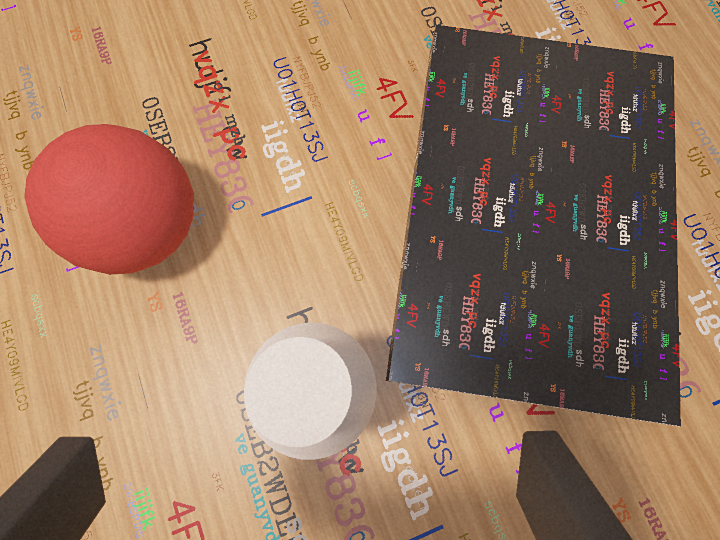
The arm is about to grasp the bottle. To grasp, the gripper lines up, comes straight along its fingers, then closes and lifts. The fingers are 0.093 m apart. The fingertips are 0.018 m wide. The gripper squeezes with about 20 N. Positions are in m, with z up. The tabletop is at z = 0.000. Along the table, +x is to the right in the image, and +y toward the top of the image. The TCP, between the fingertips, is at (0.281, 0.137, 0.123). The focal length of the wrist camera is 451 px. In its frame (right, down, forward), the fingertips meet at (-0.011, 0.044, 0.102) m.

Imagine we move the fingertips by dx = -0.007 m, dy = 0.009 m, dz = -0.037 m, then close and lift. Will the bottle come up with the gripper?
Yes

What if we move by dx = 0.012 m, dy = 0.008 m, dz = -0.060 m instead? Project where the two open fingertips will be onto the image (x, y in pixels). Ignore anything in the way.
(231, 411) and (490, 408)

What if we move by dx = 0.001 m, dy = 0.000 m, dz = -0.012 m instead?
(134, 458) and (505, 453)
